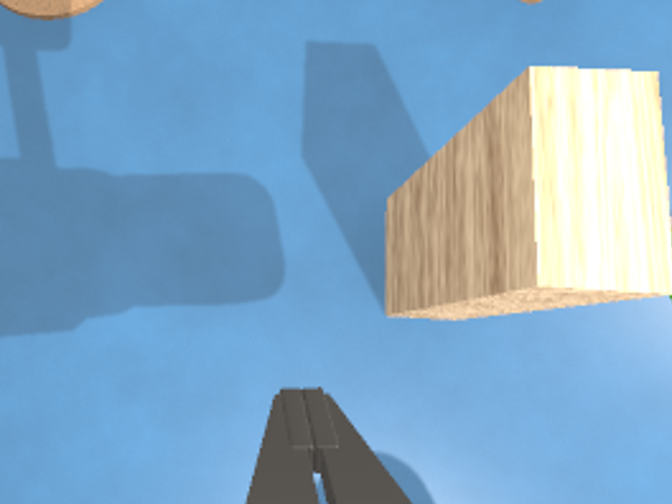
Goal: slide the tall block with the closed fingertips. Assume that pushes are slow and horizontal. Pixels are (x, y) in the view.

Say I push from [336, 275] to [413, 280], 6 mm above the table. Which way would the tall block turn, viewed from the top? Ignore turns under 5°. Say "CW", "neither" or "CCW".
CCW
